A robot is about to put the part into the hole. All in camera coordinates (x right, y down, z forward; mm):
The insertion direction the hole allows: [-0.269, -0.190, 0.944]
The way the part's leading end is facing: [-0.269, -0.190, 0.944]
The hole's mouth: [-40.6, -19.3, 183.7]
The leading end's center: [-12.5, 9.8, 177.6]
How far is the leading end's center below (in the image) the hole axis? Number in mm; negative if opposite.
27
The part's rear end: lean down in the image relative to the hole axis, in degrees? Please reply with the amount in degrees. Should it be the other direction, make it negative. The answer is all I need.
0
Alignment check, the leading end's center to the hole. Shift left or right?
Left
